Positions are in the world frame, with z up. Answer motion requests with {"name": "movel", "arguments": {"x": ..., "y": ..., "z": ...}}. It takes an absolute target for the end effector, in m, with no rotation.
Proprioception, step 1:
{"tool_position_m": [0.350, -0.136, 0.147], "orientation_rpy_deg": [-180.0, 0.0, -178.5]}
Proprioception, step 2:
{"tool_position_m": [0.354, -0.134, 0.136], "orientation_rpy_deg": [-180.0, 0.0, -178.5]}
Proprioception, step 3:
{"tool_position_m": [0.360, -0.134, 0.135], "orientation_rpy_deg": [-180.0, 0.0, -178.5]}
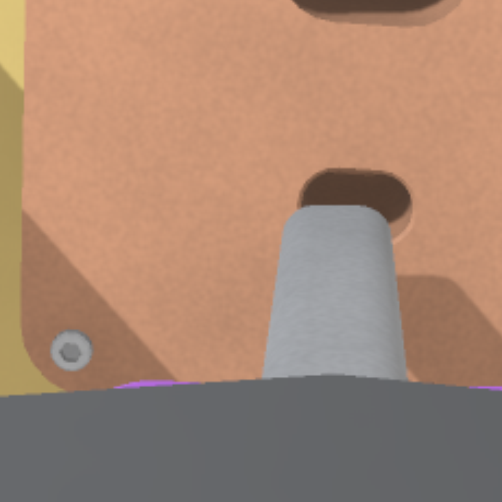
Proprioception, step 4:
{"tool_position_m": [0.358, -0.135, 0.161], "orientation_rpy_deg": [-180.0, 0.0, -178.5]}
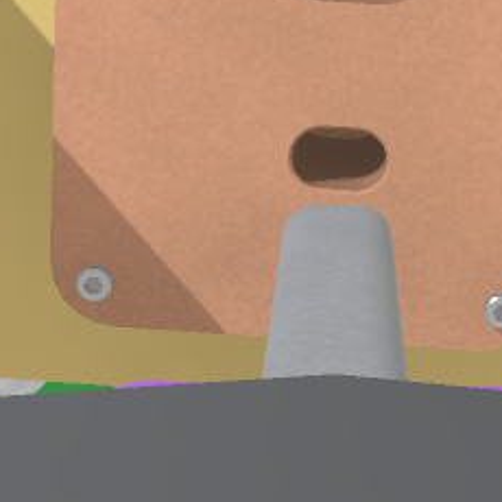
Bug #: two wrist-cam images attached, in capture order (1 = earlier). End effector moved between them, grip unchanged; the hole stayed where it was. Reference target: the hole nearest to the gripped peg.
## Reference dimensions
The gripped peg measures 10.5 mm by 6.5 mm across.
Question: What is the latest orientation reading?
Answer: [-180.0, 0.0, -178.5]

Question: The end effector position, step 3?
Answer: [0.360, -0.134, 0.135]
